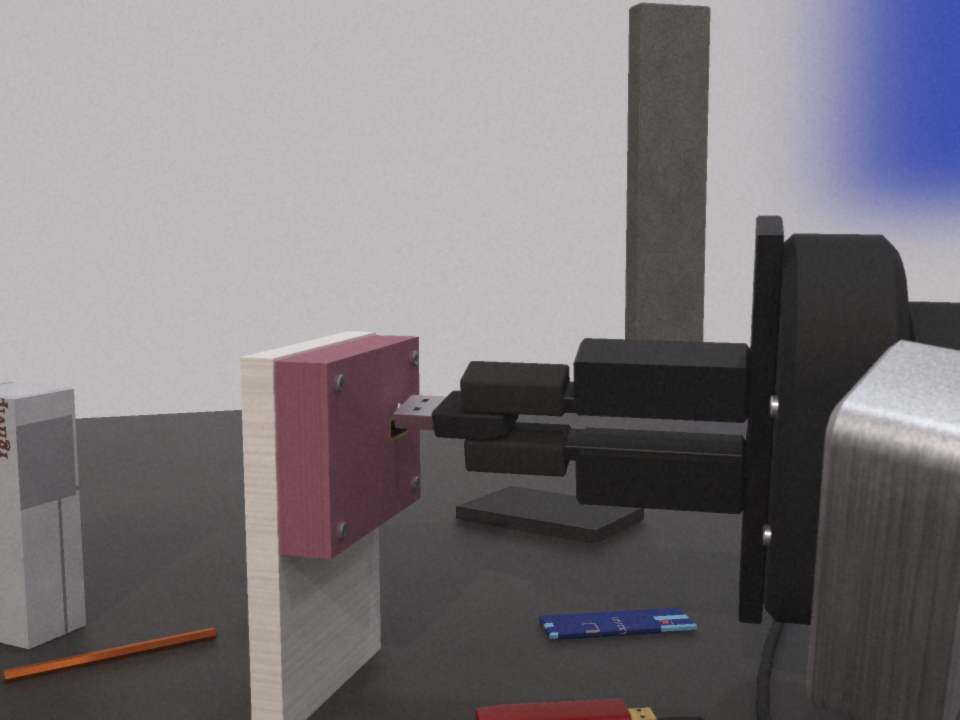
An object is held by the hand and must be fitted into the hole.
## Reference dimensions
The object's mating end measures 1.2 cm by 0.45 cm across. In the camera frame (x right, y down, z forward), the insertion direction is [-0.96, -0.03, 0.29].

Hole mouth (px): (399, 425)
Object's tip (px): (403, 411)
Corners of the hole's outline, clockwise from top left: (390, 421), (407, 413), (407, 430), (391, 438)
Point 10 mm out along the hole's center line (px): (433, 427)
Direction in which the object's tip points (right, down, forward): [-0.92, -0.03, 0.39]
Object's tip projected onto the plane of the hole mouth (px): (396, 410)
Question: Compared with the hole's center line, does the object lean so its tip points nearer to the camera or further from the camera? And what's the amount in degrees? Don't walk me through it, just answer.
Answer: 6° further
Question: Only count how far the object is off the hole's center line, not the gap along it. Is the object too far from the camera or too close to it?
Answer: Too close to the camera, by 3 mm.
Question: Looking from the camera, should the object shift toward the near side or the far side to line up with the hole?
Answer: Far side
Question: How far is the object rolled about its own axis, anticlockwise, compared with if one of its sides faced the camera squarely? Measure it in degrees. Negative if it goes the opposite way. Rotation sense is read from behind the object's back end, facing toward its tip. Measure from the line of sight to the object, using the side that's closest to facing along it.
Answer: 27
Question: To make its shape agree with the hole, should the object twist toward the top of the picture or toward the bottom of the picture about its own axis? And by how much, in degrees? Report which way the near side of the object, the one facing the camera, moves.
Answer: 16° up
